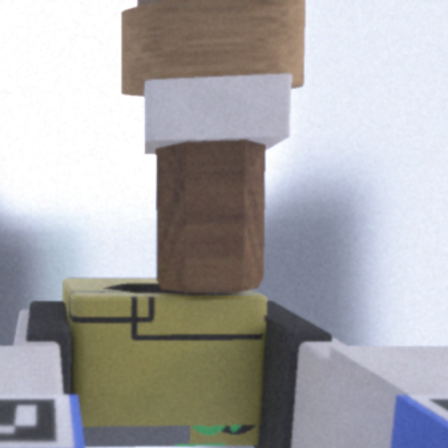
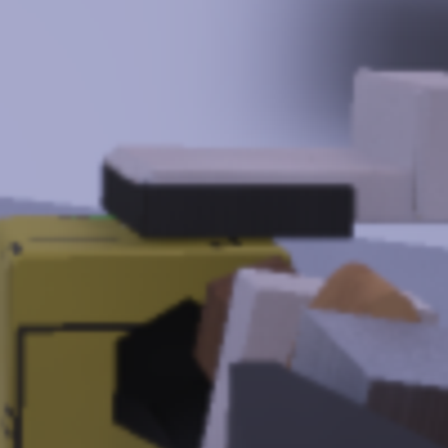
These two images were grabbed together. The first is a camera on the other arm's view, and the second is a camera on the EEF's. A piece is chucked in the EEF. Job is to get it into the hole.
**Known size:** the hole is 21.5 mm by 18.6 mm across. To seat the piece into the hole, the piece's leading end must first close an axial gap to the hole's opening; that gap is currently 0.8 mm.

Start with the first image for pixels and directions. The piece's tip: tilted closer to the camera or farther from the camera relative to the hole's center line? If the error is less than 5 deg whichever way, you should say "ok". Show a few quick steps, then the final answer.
If it were straight, the piece would be seen about 84° from end-on
It's seen about 85° from end-on
Its tail end leans 85 - 84 = 1° farther from the camera, so its tip points closer to the camera
So: ok
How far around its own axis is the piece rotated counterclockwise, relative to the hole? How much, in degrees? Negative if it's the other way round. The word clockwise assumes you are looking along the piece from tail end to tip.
-9
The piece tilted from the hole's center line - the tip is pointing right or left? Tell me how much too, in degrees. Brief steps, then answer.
Tip at (209, 288)
30 mm back along its center line: (210, 113)
If it were straight, that would be at (215, 113)
The difference has a component of 4.2 px left
At about 6.05 px/mm, that's 4.2 / 6.05 = 0.7 mm
Its tail end leans asin(0.7 / 30) = 1° that way, so its tip points right
So: 1 deg right
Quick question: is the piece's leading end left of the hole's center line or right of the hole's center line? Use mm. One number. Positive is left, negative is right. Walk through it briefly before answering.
Tip at (209, 288), hole at (158, 288)
Gap along the axis ≈ 0.8 mm
Pushed straight in, it lands at (209, 293)
Its miss has a component of 50.6 px right
Scale that way ≈ 5.6 px/mm
Offset = 50.6 / 5.6 = 9.0 mm
So: -9.0
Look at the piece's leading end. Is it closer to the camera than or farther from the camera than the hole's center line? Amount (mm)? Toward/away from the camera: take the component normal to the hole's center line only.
7.2 mm closer
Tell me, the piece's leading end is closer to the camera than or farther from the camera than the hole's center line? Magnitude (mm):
7.2 mm closer
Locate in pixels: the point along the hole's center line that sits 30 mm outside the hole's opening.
(162, 124)
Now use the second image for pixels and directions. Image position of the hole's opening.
(186, 379)
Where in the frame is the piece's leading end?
(259, 323)
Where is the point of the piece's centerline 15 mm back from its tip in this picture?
(287, 355)
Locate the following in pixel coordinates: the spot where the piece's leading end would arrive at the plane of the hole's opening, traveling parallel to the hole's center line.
(258, 322)
